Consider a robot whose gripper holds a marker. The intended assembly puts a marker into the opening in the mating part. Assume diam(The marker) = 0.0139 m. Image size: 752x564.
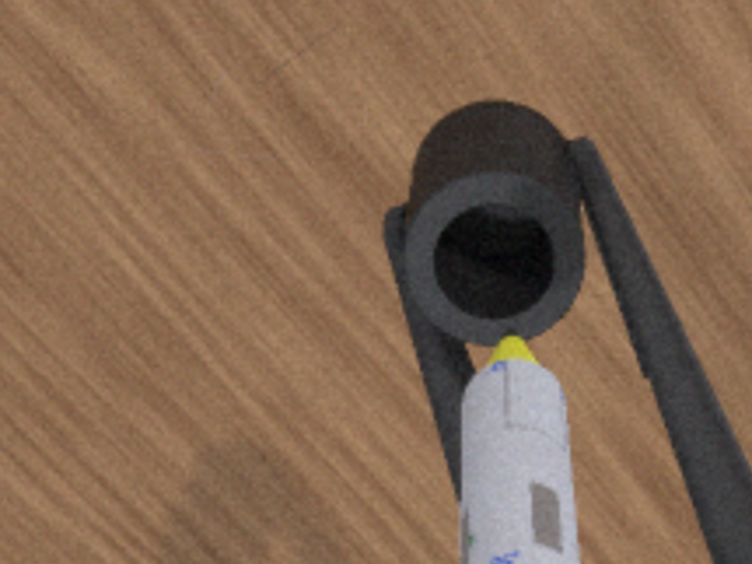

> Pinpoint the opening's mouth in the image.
(494, 262)
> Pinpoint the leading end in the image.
(511, 332)
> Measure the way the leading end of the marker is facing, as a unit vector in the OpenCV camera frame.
[-0.01, -0.59, 0.81]
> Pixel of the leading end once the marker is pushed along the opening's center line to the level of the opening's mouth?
(510, 299)
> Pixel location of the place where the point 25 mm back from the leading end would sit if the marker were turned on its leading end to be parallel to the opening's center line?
(512, 411)
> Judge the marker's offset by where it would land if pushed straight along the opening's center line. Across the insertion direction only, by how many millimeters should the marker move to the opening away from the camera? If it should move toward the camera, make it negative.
-5.7 mm
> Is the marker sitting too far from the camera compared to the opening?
Yes
